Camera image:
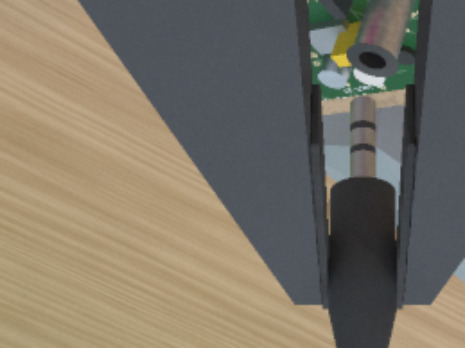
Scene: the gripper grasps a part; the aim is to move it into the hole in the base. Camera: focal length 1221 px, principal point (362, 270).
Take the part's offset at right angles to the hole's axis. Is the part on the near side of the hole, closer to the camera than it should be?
No
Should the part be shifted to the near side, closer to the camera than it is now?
Yes
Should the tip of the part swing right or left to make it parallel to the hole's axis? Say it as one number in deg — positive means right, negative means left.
+15
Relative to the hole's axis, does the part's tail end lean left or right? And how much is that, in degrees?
Right, 15 degrees
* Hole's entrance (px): (372, 60)
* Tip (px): (363, 100)
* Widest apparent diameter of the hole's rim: 28 px
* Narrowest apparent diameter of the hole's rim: 16 px
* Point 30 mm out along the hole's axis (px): (308, 254)
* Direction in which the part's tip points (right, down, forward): [0.00, -0.91, 0.41]
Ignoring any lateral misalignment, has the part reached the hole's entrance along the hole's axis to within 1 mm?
No
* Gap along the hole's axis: 4.6 mm
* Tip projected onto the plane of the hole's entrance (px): (372, 72)
